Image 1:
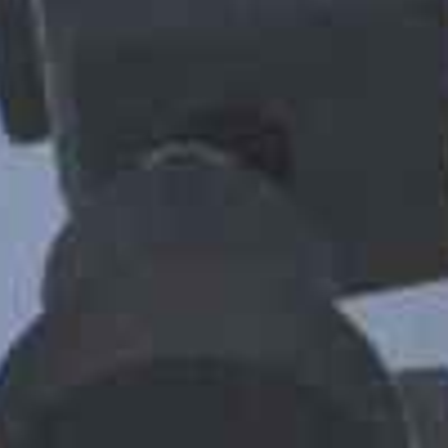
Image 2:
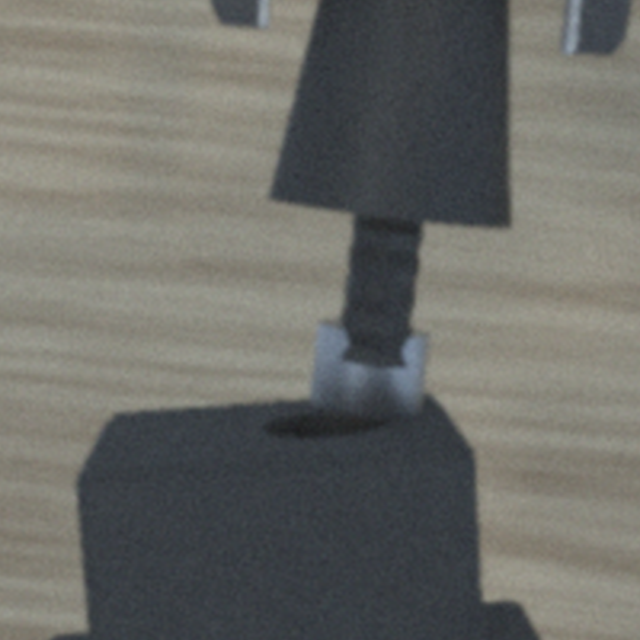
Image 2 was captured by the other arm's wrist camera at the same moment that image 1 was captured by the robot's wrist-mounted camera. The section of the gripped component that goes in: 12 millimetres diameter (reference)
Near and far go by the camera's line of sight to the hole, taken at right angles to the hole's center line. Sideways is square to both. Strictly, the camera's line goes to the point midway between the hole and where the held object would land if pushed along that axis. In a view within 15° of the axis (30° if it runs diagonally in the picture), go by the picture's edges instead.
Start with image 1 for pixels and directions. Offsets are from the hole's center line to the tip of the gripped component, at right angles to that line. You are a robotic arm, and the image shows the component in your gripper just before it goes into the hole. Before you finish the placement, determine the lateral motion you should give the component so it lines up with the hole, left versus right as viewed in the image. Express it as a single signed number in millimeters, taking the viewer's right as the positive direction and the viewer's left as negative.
+4.5 mm
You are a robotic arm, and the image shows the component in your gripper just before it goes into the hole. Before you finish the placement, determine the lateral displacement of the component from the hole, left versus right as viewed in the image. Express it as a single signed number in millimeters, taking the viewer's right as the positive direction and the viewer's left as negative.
-4.5 mm
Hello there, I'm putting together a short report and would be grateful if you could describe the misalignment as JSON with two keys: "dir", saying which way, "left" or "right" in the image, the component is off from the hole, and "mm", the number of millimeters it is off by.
{"dir": "left", "mm": 4.5}
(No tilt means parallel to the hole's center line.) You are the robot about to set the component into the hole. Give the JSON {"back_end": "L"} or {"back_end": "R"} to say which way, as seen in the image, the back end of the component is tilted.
{"back_end": "L"}
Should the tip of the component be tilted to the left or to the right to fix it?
The tip should be tilted to the left.
